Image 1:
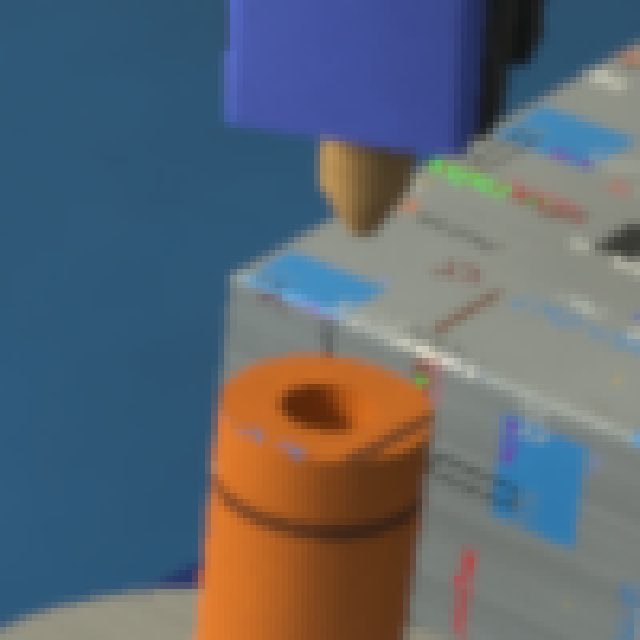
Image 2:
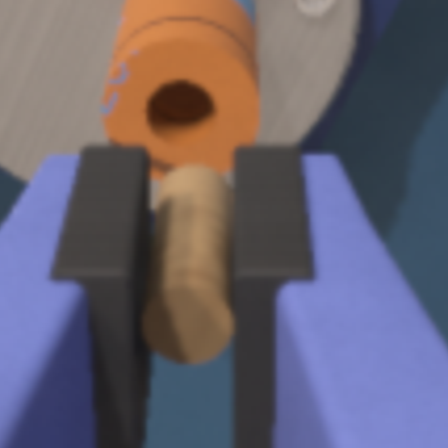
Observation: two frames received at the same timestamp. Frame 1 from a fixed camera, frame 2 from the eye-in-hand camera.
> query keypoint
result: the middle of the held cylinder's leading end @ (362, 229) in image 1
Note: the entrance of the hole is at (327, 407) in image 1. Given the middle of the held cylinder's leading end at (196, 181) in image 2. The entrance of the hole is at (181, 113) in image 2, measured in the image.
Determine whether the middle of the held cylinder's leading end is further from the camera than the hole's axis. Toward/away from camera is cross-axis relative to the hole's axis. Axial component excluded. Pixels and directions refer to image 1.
Yes
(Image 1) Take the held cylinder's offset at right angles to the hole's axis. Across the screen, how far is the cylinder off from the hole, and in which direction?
1.4 mm to the right
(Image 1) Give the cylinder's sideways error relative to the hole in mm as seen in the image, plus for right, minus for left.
+1.4 mm
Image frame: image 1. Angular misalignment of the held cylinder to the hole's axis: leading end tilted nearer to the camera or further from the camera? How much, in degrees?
0°
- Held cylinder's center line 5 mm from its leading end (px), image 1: (365, 185)
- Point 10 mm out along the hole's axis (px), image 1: (337, 321)
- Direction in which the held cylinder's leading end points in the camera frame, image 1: [0.04, 0.85, 0.53]
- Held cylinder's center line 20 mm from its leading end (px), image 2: (191, 253)
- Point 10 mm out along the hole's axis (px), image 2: (178, 143)
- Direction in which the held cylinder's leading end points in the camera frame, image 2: [0.00, -0.33, 0.94]
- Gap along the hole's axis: 19.5 mm
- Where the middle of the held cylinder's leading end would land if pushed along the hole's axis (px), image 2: (199, 119)
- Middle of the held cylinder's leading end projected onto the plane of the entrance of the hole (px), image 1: (342, 397)
